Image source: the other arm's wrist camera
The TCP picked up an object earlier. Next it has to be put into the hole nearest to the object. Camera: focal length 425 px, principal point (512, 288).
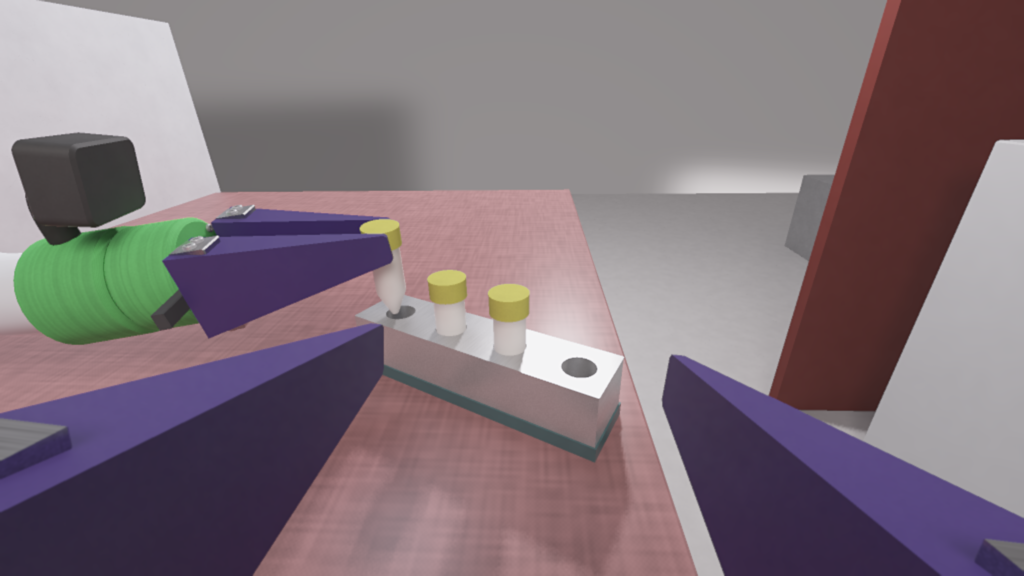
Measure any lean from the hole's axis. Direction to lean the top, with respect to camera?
Away from the camera.

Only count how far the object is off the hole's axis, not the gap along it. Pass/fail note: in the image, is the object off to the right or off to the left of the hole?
Off to the left

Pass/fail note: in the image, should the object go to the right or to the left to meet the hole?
To the right
